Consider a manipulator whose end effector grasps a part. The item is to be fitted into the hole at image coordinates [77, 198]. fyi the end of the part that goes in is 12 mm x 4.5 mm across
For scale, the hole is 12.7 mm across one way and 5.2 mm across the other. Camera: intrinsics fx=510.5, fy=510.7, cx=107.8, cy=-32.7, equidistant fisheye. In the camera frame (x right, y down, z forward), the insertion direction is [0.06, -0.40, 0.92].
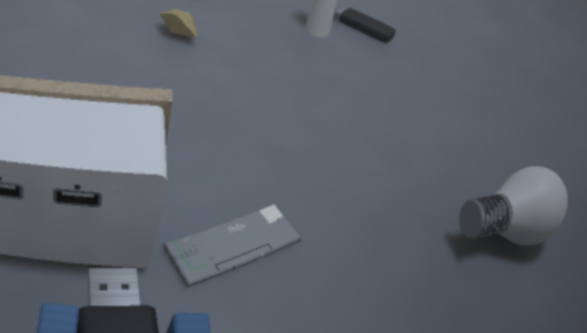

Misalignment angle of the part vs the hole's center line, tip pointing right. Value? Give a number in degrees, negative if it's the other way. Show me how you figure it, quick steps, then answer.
Tip at [112, 272]
10 mm back along its center line: [114, 306]
If it were straight, that would be at [109, 305]
The difference has a component of 4.8 px right
At about 4.24 px/mm, that's 4.8 / 4.24 = 1.1 mm
Its tail end leans asin(1.1 / 10) = 6° that way, so its tip points left
Final answer: -6
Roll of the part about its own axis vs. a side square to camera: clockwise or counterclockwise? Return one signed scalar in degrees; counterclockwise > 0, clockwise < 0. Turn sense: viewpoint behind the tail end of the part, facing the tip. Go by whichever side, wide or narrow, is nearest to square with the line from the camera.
-7
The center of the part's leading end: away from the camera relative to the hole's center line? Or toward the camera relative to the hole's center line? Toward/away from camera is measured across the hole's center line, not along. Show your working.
Tip at [112, 272], hole at [77, 198]
Gap along the axis ≈ 30.6 mm
Pushed straight in, it lands at [117, 185]
Its miss has a component of 16.3 px toward the camera
Scale that way ≈ 2.17 px/mm
Offset = 16.3 / 2.17 = 7.5 mm
Final answer: toward
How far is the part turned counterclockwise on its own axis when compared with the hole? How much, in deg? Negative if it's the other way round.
-1
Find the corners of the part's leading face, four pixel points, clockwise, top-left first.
[88, 267], [137, 267], [134, 276], [87, 276]
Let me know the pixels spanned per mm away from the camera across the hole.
2.1
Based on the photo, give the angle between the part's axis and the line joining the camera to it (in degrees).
60 degrees
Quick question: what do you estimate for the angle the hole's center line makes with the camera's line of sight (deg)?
50 degrees
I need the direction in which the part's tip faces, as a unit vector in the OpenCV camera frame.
[-0.06, -0.43, 0.90]
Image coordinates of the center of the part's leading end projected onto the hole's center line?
[65, 282]
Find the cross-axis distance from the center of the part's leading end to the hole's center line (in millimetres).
13.7 mm
